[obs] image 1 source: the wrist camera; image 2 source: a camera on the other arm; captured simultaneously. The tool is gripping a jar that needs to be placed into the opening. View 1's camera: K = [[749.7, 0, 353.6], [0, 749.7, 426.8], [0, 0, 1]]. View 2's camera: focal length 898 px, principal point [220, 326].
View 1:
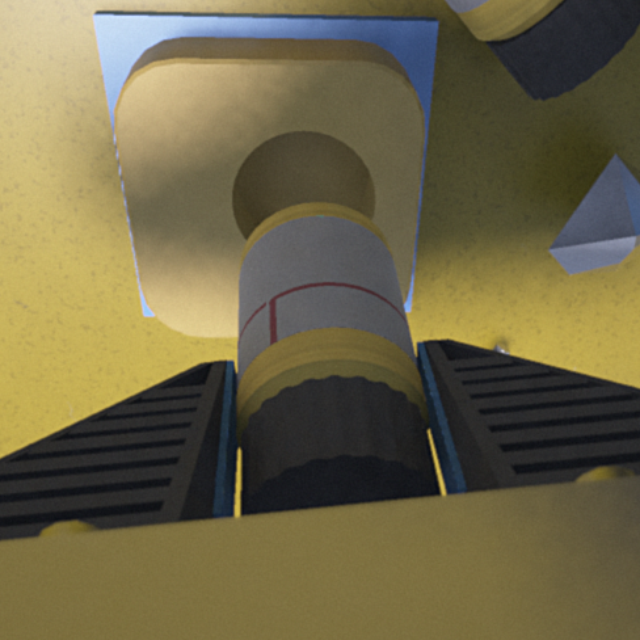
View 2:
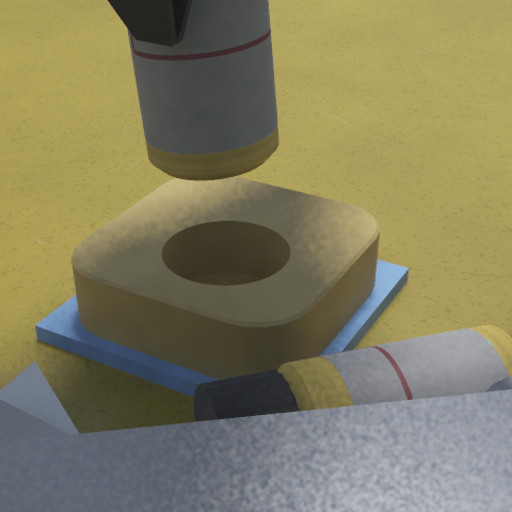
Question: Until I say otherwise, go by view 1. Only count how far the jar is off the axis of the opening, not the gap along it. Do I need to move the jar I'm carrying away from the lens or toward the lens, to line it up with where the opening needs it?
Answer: I need to move it toward the lens.
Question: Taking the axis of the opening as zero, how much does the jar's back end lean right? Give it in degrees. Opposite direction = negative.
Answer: 0
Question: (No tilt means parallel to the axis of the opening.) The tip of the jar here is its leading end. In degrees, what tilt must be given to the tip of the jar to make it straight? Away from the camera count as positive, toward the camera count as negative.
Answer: +6°
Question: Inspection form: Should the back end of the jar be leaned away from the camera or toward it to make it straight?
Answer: The back end should be leaned 6° toward the camera.
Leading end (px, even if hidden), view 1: [316, 265]
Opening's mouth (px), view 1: [304, 203]
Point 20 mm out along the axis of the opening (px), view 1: [309, 257]
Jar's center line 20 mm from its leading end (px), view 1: [324, 346]
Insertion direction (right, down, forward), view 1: [-0.09, -0.65, 0.76]
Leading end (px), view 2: [214, 158]
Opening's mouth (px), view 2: [226, 251]
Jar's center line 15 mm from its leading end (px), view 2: [205, 78]
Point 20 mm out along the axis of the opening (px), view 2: [224, 157]
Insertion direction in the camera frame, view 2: [0.02, 0.82, 0.57]
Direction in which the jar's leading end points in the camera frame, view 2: [0.11, 0.84, 0.53]
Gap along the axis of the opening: 2.00 cm
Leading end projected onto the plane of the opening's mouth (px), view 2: [217, 252]
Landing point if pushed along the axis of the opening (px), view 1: [310, 211]
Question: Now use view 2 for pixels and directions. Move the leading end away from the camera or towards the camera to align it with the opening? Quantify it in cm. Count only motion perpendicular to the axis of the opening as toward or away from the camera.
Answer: 0.03 cm away
